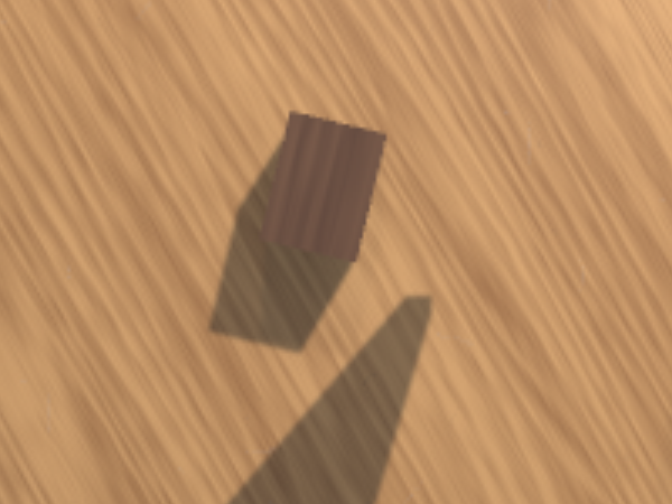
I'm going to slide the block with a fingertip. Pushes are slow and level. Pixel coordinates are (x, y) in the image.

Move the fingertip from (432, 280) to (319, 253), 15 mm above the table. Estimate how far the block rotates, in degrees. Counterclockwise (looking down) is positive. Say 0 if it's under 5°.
-32
